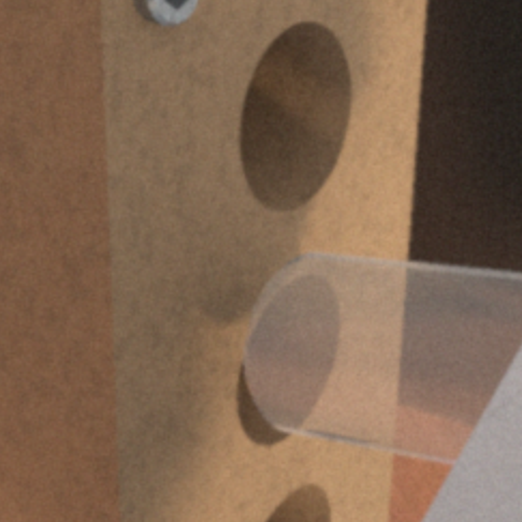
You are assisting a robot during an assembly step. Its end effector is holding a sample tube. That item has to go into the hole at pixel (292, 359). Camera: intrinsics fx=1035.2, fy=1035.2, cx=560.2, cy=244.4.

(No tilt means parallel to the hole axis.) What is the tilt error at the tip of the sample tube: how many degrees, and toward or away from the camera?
9.1° away from the camera
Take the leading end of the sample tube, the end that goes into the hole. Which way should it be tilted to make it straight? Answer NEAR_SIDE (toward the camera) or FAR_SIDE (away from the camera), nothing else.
NEAR_SIDE
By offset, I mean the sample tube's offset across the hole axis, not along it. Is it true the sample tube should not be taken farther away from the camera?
No
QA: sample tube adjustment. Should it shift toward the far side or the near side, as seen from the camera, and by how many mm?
Far side, 13 mm
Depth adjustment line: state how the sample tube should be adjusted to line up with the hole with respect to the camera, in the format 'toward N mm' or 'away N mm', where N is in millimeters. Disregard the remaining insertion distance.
away 13 mm
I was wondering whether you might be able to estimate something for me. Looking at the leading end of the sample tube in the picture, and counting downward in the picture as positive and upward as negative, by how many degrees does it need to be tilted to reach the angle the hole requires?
-6.6°
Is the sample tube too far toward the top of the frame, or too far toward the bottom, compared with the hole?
Too far toward the top
